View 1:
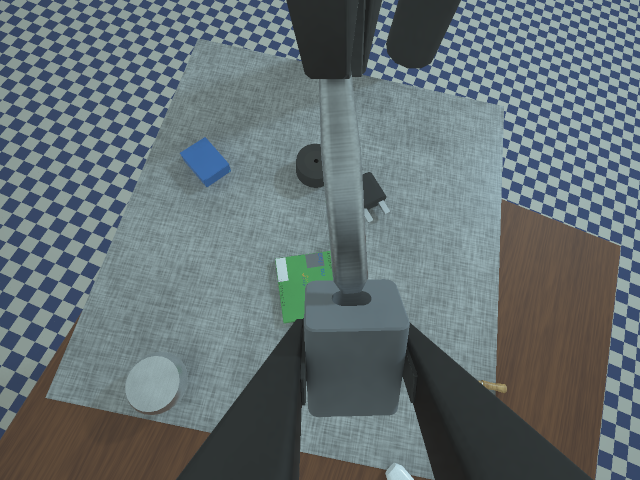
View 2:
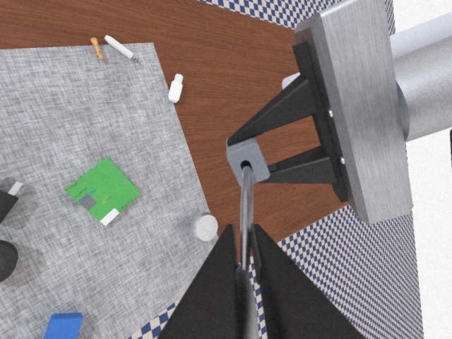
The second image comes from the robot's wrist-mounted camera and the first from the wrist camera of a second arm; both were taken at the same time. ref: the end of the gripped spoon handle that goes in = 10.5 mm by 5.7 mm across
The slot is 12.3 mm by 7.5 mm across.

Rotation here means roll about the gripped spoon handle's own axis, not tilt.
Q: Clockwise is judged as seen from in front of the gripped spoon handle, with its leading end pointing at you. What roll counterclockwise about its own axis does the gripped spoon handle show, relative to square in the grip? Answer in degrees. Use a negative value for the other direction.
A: -25
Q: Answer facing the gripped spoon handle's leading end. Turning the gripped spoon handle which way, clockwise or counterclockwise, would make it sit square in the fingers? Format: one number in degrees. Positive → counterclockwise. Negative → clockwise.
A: 25
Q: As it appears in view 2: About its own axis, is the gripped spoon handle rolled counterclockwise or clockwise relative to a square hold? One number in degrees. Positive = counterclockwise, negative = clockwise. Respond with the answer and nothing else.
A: 25
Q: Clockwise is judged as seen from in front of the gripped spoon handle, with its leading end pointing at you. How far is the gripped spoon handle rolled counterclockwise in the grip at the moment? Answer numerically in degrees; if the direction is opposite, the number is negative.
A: -25
